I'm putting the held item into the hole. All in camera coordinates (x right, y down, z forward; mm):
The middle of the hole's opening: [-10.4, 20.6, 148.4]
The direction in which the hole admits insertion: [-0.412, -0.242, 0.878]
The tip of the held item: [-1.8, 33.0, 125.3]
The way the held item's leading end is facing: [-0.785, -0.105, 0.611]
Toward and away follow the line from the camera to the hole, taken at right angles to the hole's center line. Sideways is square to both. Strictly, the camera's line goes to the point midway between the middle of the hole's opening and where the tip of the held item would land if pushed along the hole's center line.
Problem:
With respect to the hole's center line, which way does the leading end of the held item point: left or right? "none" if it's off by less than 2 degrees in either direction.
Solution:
Left
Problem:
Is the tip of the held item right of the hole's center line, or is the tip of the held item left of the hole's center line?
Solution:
Left
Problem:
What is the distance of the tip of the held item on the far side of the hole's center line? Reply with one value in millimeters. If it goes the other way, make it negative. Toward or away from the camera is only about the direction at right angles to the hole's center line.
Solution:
3.0
